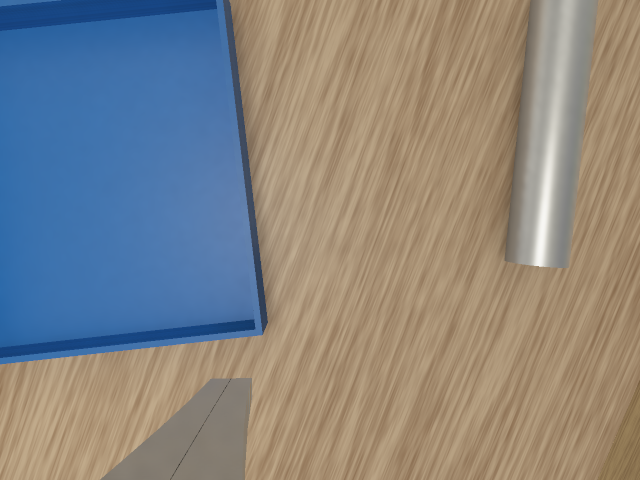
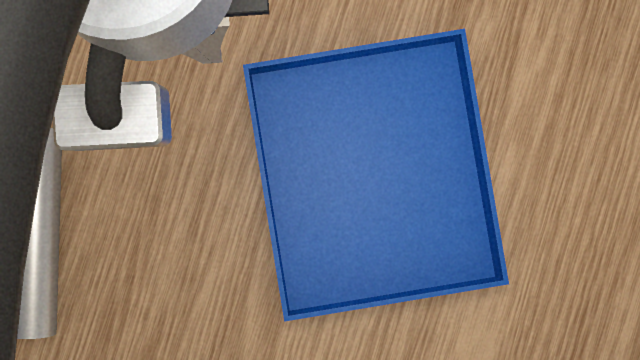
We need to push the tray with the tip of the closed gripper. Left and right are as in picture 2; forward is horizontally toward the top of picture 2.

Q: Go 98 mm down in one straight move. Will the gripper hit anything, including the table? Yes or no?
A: No
